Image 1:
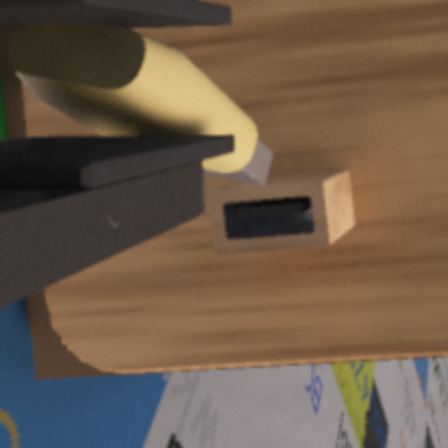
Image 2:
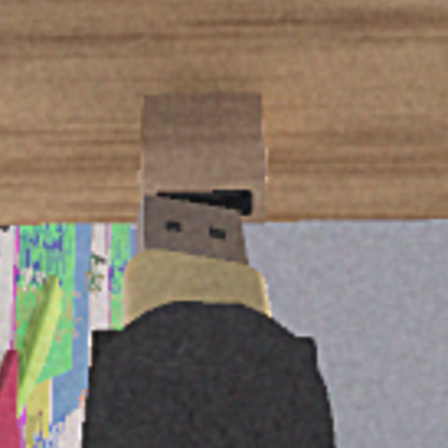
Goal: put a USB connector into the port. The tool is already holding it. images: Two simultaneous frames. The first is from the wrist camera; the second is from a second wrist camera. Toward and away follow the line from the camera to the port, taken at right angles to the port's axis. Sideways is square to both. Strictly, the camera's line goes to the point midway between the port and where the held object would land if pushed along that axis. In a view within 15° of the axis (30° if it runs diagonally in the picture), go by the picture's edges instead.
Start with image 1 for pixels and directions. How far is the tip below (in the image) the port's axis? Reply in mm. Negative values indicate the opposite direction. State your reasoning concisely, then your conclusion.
Tip at (225, 161), port at (268, 218)
Gap along the axis ≈ 8.7 mm
Pushed straight in, it lands at (248, 154)
Its miss has a component of 66.1 px toward the top of the picture
Scale that way ≈ 7.31 px/mm
Offset = 66.1 / 7.31 = 9.0 mm
So: -9.0
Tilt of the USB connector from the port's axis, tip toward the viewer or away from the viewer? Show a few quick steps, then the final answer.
Tip at (225, 161)
30 mm back along its center line: (123, 86)
If it were straight, that would be at (104, 193)
The difference has a component of 45.6 px toward the viewer
At about 9.94 px/mm, that's 45.6 / 9.94 = 4.6 mm
Its tail end leans asin(4.6 / 30) = 9° that way, so its tip points away from the viewer
So: Away
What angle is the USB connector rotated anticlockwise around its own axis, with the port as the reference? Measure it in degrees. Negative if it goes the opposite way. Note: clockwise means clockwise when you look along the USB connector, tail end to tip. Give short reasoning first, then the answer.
Across its tip, its midline runs from (220, 178) to (229, 144)
Matched to the port, that would run from (225, 178) to (225, 143)
So it's rolled about 16° clockwise
So: -16
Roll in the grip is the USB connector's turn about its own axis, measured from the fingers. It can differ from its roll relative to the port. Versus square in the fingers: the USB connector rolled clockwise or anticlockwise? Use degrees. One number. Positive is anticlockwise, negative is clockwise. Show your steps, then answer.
Across its tip, its midline runs from (220, 178) to (229, 144)
Square in the fingers, that would run from (223, 178) to (226, 143)
So it's rolled about 11° clockwise
So: -11
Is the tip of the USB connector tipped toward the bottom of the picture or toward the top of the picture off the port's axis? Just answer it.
Down
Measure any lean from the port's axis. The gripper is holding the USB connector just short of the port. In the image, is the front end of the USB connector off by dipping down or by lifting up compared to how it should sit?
down
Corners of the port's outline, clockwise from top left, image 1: (222, 202), (311, 194), (315, 233), (226, 240)
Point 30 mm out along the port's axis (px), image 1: (173, 266)
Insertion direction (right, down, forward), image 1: [0.17, -0.02, 0.99]
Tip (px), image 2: (188, 217)
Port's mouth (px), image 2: (203, 203)
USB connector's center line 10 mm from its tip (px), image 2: (192, 269)
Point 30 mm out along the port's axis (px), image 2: (204, 430)
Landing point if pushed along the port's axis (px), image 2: (188, 159)
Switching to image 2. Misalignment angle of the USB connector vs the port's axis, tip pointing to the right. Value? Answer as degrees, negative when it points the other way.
-4
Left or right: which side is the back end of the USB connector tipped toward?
Right
